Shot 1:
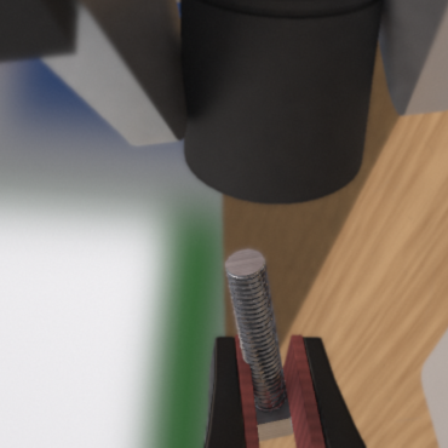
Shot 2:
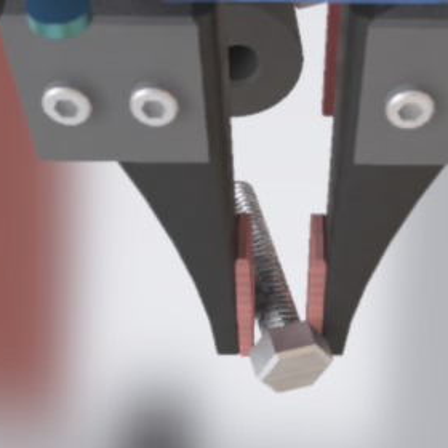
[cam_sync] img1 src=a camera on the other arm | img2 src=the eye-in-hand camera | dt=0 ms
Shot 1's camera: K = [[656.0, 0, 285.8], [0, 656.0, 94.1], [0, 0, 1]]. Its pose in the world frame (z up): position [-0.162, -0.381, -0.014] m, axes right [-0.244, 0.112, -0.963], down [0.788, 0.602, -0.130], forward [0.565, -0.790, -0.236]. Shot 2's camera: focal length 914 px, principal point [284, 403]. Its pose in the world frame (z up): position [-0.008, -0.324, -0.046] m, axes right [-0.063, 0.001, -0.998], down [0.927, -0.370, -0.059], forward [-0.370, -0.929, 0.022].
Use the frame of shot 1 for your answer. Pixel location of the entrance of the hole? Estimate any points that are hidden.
[273, 152]

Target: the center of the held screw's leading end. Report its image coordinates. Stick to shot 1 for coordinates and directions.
[245, 262]

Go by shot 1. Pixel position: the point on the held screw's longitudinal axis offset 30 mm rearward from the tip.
[269, 399]

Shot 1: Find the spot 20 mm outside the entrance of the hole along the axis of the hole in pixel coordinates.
[267, 276]

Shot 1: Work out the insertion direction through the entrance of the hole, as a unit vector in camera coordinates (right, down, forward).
[0.05, -0.88, -0.47]

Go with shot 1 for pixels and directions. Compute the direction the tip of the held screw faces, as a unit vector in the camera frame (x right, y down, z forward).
[-0.11, -0.88, -0.47]

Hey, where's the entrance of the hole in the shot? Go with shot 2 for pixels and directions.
[237, 66]

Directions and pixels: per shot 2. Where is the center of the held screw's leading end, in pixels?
[235, 194]

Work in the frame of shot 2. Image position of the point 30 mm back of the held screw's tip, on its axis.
[288, 349]

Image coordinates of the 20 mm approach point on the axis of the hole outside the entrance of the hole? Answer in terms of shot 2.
[249, 156]

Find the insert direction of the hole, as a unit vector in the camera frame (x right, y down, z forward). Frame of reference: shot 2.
[-0.11, -0.85, 0.51]

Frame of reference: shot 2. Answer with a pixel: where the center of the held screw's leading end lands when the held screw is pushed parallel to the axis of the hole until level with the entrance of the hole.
[223, 94]

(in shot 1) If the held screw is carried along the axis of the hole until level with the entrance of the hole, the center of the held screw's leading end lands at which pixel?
[249, 129]

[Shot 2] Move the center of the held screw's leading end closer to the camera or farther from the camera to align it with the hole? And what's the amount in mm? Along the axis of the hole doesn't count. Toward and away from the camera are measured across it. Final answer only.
Closer, 5.3 mm

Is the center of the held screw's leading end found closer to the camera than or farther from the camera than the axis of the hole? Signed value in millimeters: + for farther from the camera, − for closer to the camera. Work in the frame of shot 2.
5.3

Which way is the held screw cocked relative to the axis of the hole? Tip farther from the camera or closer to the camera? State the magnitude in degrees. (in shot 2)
Farther, 0.6 deg

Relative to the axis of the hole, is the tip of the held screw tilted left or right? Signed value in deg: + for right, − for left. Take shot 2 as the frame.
-9.1

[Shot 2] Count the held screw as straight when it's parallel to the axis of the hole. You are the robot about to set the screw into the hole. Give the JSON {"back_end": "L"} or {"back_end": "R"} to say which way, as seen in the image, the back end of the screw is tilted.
{"back_end": "R"}
